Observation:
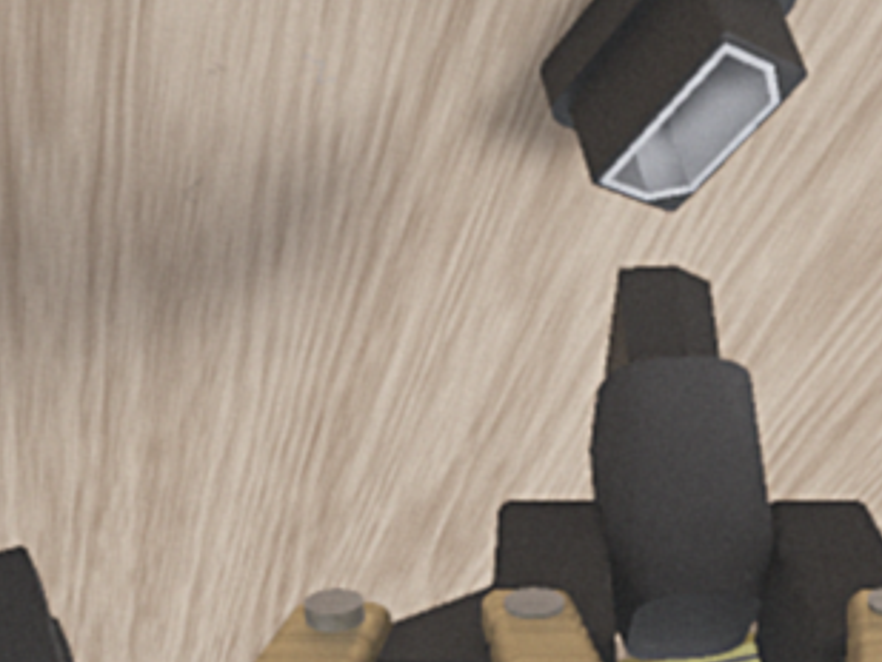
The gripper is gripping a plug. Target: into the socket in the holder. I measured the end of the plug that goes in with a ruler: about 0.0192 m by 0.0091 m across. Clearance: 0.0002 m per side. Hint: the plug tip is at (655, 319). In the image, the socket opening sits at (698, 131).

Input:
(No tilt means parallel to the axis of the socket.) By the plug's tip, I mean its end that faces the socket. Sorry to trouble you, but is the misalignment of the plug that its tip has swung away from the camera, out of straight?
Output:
No

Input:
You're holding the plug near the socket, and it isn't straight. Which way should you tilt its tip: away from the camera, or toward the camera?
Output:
away

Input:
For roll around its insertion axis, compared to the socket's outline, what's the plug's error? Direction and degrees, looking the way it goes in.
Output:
Counterclockwise 35.1°

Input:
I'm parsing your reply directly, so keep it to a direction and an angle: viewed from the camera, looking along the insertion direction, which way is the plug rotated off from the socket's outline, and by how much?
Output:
counterclockwise 35.1°

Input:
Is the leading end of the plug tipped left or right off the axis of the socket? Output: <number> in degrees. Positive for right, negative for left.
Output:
9.4

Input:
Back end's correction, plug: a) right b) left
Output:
a

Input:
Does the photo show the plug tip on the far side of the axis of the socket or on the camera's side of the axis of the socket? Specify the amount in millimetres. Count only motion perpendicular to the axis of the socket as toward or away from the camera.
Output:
camera's side, 5.9 mm

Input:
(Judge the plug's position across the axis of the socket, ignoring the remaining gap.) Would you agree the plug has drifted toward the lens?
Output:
Yes

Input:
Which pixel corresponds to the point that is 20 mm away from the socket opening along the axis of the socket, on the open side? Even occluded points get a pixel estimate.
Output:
(748, 273)

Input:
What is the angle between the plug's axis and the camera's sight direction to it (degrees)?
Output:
58.2°

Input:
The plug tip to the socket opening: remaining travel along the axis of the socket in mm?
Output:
25.6 mm

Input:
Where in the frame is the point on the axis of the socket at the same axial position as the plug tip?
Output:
(763, 316)

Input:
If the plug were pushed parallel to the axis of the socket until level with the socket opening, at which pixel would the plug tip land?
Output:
(596, 130)

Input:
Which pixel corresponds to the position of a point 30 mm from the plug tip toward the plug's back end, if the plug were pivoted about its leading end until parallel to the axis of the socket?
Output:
(738, 582)
